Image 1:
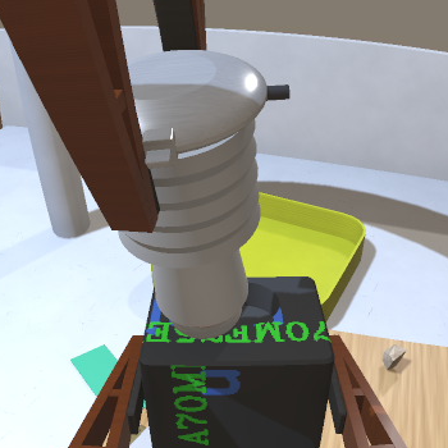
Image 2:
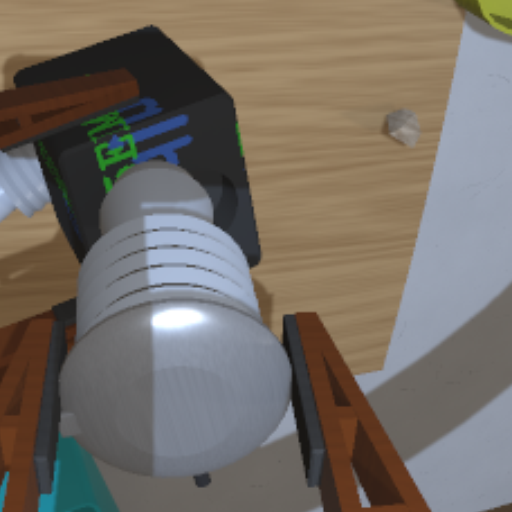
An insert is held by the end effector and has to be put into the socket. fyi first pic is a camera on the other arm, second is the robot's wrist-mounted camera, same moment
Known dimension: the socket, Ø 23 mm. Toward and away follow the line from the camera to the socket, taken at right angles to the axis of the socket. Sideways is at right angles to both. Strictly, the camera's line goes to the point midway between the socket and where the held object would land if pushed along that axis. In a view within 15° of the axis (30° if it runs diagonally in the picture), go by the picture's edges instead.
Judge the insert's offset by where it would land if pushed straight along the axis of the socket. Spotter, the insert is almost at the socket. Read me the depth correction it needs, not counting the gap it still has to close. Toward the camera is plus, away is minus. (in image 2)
-13 mm
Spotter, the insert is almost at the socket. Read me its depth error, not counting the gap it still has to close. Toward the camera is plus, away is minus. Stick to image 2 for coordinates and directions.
+13 mm
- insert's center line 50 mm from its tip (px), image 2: (168, 332)
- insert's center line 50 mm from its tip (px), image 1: (179, 166)
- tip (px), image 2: (154, 198)
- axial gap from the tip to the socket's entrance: 4 mm
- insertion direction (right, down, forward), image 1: [0.00, 0.90, 0.43]
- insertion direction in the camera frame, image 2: [-0.33, -0.38, 0.86]
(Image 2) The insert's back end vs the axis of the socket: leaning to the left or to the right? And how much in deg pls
left, 14°
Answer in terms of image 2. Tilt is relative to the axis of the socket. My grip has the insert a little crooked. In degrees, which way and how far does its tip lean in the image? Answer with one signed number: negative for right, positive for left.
-14°
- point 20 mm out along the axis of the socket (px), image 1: (242, 244)
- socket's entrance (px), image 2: (194, 212)
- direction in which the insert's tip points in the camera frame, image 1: [0.08, 0.74, 0.66]
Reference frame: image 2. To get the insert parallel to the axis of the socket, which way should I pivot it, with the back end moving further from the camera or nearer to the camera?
further
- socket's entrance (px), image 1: (241, 302)
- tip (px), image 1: (205, 310)
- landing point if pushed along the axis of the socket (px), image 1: (206, 321)
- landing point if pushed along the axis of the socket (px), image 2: (148, 191)
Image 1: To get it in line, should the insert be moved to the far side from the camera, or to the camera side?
To the far side from the camera, 9 mm.
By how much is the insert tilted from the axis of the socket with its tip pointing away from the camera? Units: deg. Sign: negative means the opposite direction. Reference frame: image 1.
16
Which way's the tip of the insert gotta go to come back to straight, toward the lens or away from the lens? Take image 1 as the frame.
Toward
